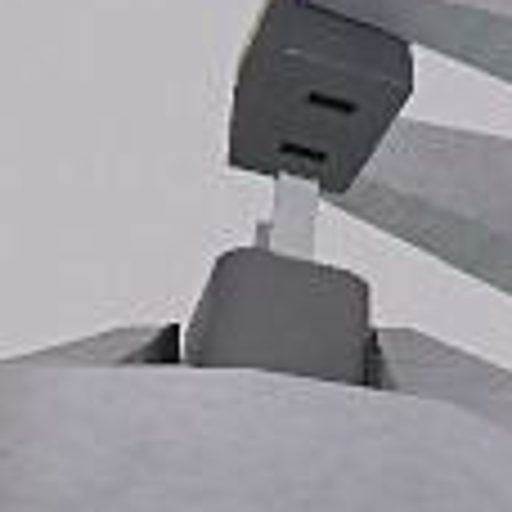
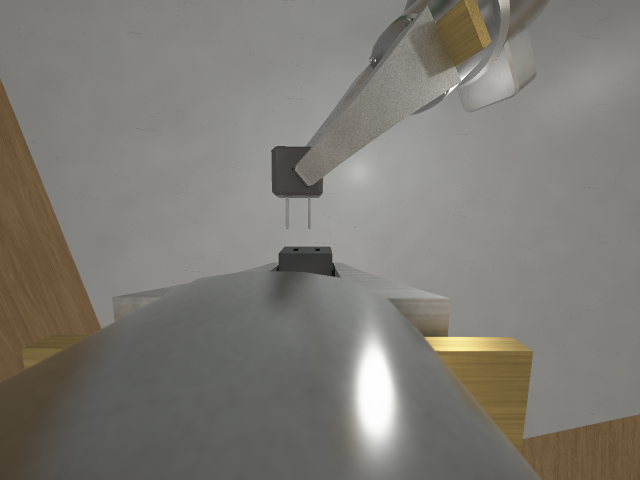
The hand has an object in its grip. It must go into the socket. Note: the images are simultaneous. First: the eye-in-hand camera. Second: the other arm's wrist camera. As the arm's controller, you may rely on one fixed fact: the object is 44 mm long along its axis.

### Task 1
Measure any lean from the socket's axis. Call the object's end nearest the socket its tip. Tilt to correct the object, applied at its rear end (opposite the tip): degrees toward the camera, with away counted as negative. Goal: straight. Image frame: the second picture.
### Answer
3°
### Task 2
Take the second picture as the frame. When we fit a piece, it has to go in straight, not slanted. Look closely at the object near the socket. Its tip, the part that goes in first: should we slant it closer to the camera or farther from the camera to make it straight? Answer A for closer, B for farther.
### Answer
B
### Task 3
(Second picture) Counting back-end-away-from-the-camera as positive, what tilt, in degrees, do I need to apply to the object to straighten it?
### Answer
-3 degrees
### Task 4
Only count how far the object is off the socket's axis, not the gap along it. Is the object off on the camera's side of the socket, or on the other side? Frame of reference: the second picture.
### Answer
the other side
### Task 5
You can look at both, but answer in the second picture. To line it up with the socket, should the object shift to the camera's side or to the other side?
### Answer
the camera's side
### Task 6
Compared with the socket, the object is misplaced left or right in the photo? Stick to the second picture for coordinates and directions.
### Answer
Left
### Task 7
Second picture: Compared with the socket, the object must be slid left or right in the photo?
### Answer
Right
